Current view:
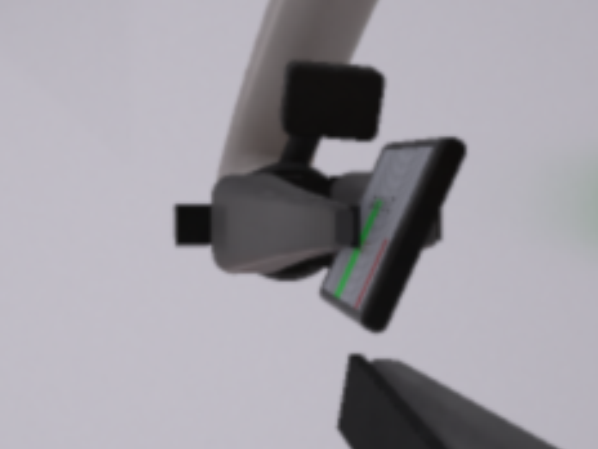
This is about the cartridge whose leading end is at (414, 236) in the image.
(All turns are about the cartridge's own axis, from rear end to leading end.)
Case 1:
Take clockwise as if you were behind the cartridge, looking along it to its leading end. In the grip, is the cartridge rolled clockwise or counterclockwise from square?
Counterclockwise
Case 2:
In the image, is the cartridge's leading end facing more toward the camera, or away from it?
Toward
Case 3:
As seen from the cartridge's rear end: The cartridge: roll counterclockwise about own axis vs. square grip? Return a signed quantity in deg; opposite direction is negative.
+24
